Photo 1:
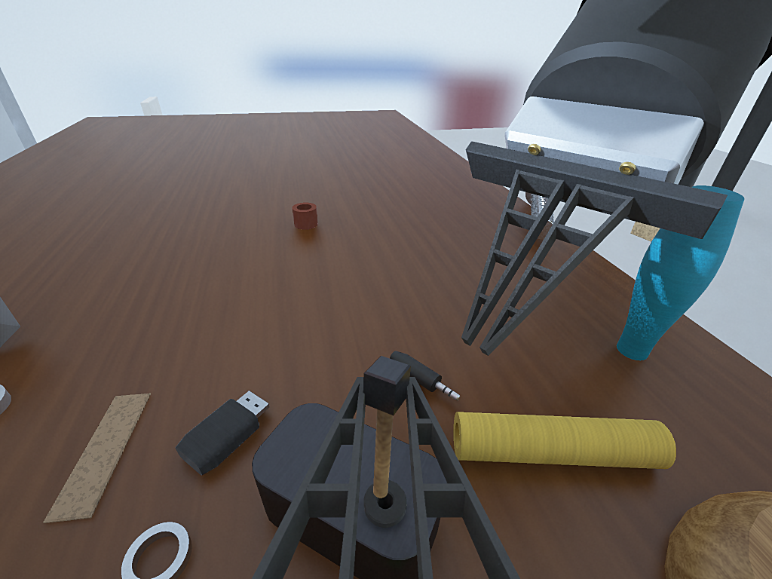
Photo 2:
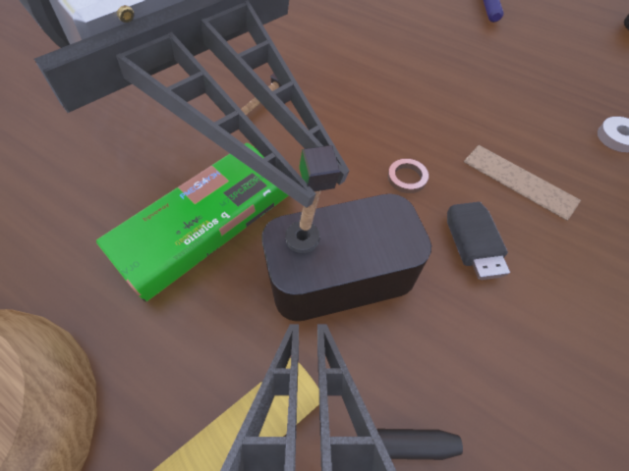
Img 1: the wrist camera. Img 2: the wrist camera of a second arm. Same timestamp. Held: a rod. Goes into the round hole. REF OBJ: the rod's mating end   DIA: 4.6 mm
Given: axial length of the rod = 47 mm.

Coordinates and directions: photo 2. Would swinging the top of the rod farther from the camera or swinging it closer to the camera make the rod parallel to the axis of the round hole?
farther
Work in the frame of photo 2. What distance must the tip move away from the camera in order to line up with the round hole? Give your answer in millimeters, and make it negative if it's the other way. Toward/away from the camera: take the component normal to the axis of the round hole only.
-1
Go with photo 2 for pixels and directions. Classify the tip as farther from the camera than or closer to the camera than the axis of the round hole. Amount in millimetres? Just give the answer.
1 mm farther
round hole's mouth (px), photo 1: (385, 500)
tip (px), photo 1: (380, 491)
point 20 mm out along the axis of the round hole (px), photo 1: (386, 465)
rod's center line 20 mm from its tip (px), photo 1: (383, 443)
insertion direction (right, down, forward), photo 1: [-0.02, 0.82, 0.57]
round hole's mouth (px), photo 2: (302, 234)
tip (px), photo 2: (305, 224)
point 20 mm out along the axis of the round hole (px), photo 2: (301, 205)
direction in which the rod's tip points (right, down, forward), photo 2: [-0.10, 0.39, 0.92]
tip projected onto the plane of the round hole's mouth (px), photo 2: (305, 232)
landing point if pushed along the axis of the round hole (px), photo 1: (380, 500)
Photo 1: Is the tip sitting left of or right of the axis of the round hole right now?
left
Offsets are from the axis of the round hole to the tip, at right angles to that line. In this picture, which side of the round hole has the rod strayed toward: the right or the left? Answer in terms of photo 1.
It has strayed toward the left.
